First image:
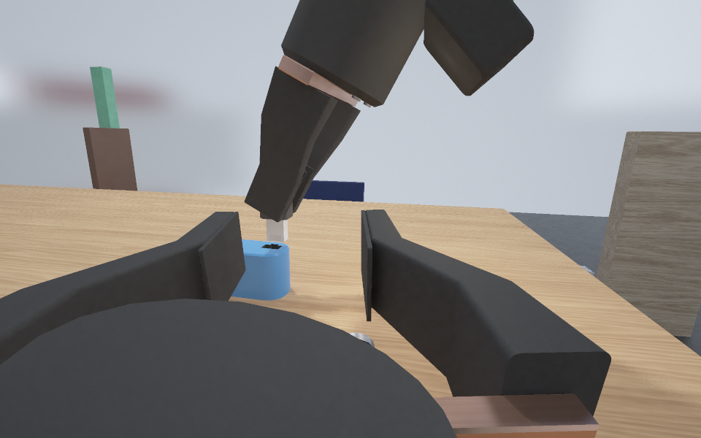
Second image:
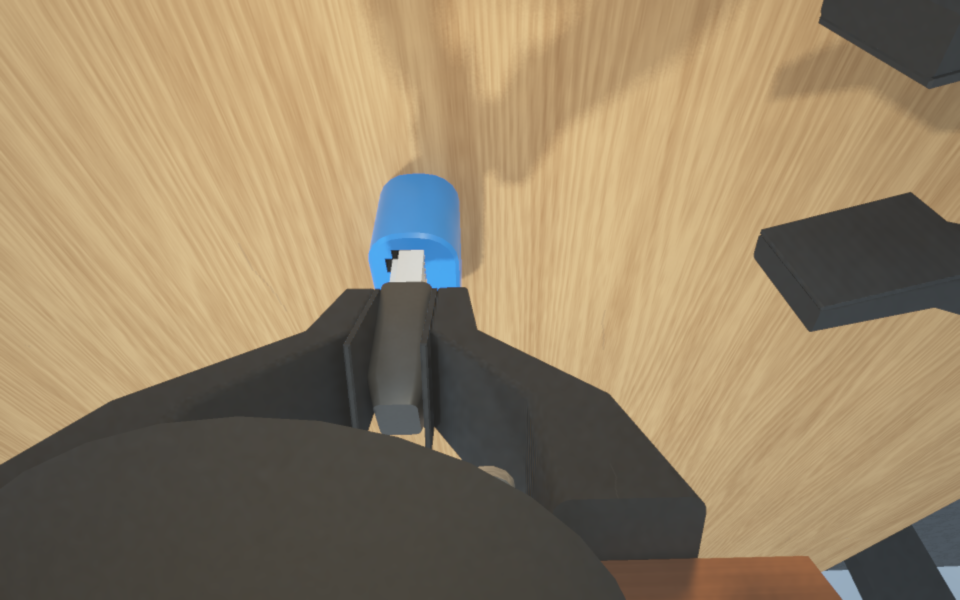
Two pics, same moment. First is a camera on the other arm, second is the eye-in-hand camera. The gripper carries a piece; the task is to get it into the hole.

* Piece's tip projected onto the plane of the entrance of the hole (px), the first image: x=277, y=249
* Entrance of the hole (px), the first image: x=271, y=246
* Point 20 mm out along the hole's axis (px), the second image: x=399, y=316
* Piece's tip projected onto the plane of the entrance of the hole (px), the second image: x=415, y=250
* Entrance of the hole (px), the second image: x=405, y=265
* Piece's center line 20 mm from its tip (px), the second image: x=408, y=319
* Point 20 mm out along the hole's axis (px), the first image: x=270, y=217
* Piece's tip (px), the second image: x=413, y=265
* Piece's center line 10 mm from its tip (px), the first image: x=277, y=225
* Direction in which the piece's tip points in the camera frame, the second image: [-0.02, -0.74, 0.67]

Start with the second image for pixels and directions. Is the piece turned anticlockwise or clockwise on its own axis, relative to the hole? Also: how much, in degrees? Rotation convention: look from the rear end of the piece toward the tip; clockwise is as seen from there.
0°
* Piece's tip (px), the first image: x=277, y=240

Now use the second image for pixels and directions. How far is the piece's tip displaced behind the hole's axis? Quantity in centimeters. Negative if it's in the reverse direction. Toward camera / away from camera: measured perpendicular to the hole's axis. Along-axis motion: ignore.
-0.65

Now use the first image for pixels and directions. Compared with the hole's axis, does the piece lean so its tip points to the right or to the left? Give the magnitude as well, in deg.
0°
